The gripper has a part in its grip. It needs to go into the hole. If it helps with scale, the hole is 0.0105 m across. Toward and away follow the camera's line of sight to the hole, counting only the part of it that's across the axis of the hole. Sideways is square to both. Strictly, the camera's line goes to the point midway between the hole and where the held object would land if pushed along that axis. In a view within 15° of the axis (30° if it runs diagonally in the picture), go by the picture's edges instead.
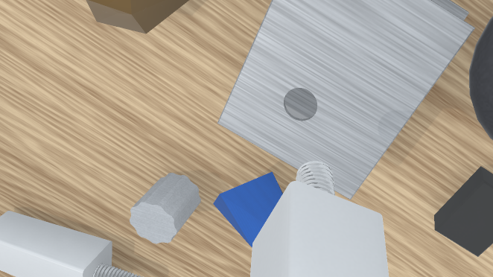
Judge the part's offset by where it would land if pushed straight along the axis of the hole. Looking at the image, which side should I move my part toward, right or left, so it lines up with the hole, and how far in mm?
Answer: Left, 12.7 mm
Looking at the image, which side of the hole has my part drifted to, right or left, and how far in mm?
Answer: Right, 12.7 mm
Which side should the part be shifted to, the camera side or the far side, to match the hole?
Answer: The camera side, 3.8 mm.
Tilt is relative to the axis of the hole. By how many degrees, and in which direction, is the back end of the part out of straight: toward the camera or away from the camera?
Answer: 2°, away from the camera
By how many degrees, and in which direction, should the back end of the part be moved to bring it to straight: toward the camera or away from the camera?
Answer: 2°, toward the camera
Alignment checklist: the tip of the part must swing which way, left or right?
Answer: right
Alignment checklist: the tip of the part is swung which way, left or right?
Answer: left
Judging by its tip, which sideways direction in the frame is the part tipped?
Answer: Left
